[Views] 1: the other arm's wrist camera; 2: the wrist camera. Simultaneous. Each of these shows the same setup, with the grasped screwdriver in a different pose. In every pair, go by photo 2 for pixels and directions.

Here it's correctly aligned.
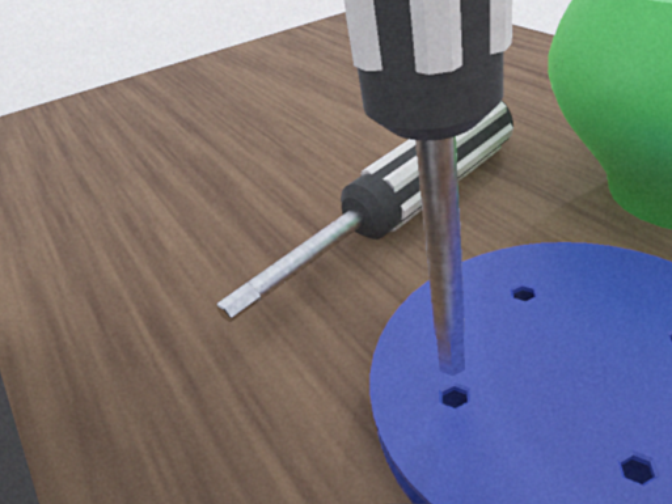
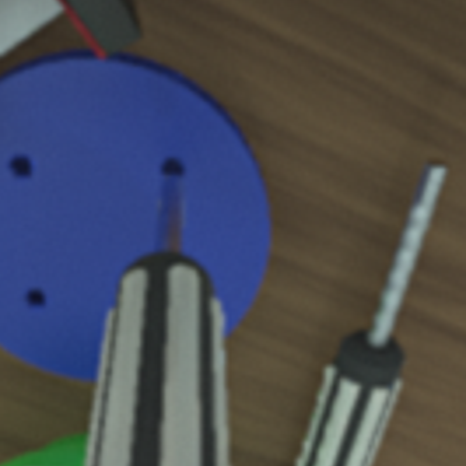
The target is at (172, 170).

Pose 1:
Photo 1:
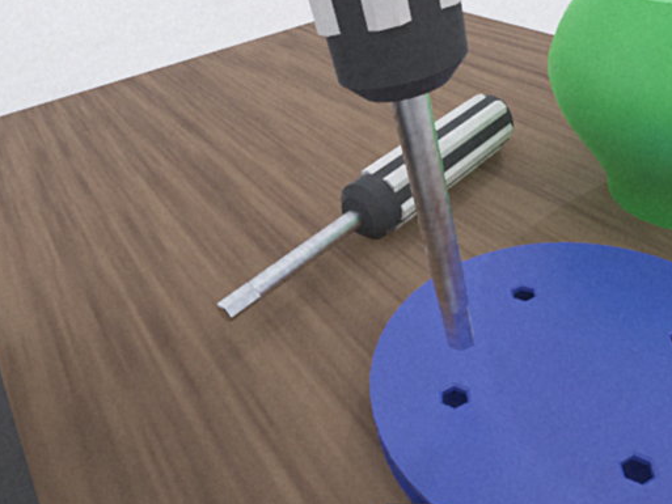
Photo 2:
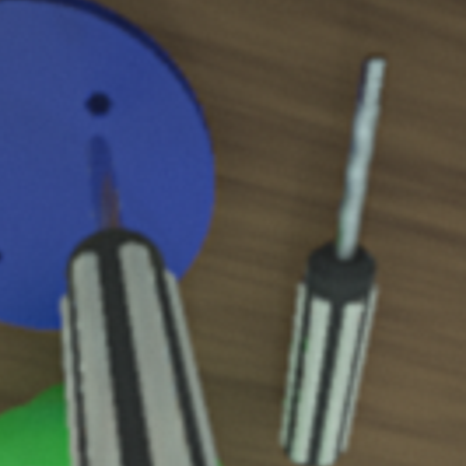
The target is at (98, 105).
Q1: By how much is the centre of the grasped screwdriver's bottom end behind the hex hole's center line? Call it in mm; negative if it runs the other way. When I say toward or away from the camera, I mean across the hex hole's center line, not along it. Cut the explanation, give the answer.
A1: 3.9

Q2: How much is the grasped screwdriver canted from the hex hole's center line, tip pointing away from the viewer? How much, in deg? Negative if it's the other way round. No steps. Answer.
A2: 2.7

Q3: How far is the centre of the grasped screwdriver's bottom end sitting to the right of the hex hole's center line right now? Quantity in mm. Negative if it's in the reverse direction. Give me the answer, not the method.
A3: 1.1

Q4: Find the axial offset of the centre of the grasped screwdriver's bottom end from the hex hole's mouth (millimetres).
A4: 12.1

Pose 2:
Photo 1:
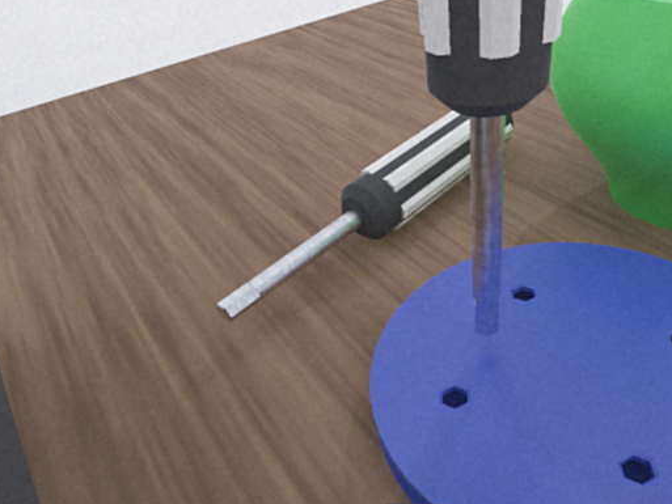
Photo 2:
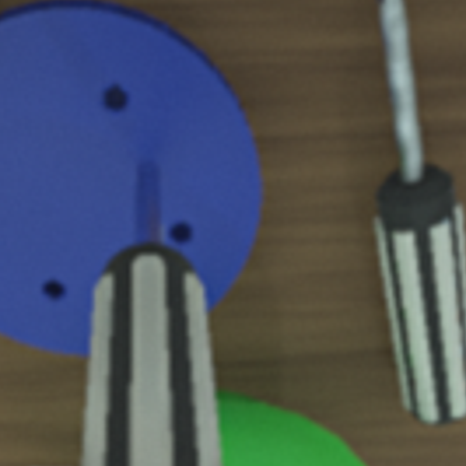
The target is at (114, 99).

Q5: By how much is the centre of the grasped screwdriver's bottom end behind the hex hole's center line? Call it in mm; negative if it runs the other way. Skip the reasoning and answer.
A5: 14.4

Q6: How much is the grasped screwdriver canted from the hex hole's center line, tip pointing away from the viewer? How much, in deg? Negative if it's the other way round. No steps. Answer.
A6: -0.5

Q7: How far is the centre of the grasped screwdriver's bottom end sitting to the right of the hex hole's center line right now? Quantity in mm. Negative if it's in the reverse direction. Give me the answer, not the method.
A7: 7.5

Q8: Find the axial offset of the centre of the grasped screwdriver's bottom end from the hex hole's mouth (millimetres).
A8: 5.3

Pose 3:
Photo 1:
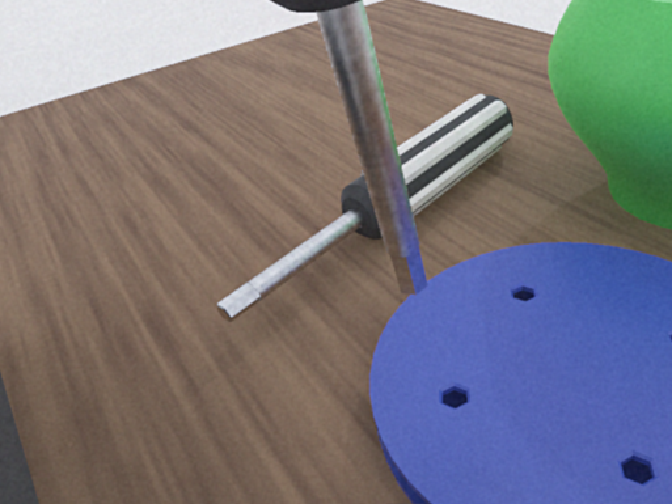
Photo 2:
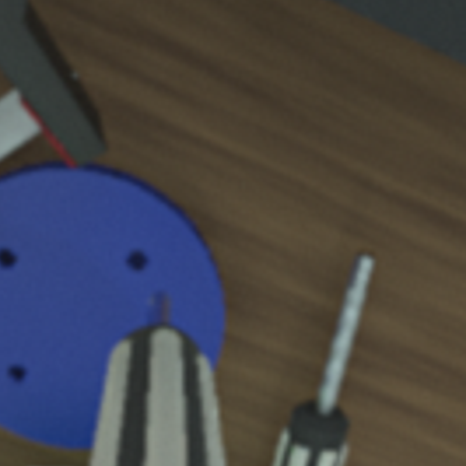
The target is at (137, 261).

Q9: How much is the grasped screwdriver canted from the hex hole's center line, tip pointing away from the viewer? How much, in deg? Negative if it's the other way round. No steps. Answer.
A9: 8.4

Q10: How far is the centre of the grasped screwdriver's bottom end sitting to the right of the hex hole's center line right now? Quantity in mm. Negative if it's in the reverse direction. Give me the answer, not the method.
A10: 7.1

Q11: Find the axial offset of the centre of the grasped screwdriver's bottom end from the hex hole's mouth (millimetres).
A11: 27.6
